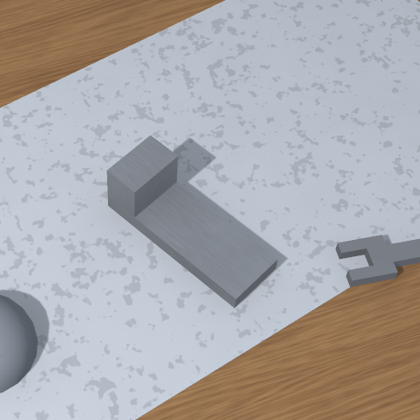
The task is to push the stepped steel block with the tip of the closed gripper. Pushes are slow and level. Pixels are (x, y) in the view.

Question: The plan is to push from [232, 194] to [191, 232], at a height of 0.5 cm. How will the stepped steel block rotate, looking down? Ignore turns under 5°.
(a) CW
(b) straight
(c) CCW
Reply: a
